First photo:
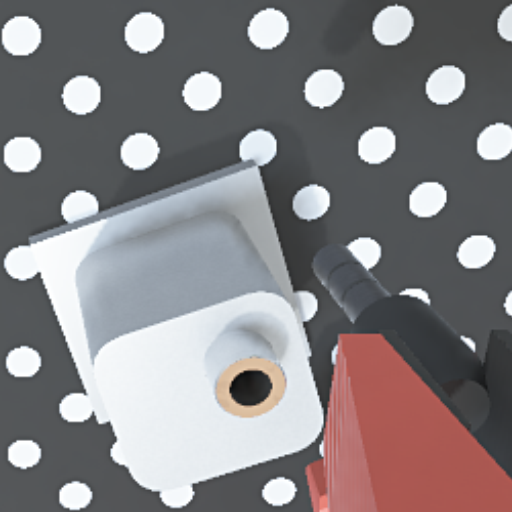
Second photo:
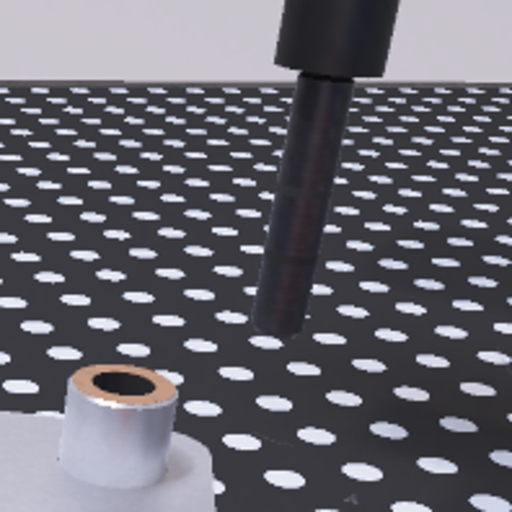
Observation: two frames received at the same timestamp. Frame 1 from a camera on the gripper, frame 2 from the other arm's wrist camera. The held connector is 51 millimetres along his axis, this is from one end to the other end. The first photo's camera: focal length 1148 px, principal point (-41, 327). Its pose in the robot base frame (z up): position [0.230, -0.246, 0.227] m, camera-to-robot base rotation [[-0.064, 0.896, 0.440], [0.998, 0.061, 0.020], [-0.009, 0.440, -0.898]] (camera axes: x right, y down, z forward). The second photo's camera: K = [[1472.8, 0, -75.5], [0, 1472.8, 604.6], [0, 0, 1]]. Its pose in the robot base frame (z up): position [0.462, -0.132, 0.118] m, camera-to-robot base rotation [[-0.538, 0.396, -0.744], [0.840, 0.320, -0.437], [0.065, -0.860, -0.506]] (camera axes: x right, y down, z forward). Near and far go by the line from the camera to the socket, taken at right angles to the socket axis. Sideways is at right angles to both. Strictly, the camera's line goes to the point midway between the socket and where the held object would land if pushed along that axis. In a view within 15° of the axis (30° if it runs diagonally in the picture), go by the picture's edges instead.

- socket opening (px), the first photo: (250, 387)
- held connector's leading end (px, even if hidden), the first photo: (331, 261)
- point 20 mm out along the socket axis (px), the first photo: (279, 452)
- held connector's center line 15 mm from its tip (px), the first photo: (360, 295)
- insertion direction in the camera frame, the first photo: [0.01, -0.44, 0.90]
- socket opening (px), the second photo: (123, 384)
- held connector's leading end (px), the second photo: (275, 333)
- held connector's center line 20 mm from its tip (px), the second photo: (309, 161)
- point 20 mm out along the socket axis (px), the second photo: (149, 202)
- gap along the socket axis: 0.14 cm
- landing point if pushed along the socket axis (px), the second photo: (273, 344)
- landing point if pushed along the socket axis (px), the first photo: (328, 257)
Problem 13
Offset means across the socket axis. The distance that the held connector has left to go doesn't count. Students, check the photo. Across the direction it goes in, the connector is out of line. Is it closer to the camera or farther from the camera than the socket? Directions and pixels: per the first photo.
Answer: Closer
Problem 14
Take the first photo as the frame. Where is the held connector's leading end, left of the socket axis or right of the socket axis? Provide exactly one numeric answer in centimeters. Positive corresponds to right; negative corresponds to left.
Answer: 2.09
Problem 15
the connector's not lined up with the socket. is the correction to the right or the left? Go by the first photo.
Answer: to the left
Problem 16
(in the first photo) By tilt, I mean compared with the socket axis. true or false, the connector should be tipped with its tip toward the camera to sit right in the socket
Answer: true
